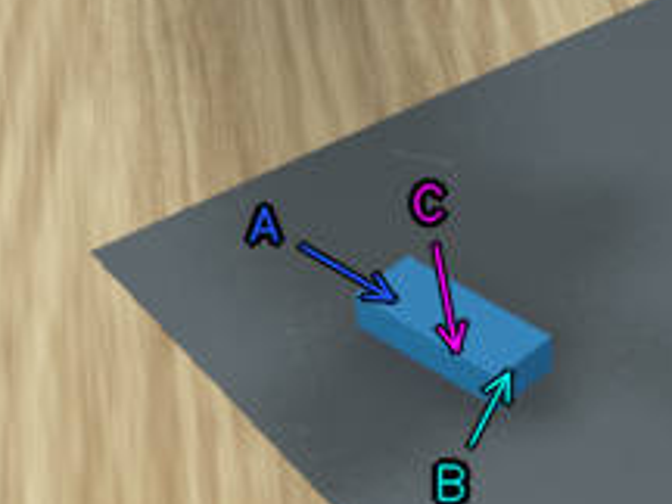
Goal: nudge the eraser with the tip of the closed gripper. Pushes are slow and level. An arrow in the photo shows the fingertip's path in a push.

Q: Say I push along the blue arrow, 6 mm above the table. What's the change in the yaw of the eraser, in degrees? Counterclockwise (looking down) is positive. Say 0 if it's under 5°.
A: 0
